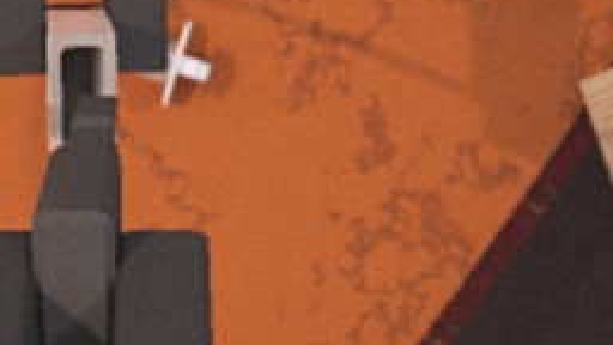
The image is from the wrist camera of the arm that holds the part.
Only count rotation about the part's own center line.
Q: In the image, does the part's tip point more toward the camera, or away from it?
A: away
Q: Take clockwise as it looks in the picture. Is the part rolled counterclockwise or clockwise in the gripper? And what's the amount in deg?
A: 0°
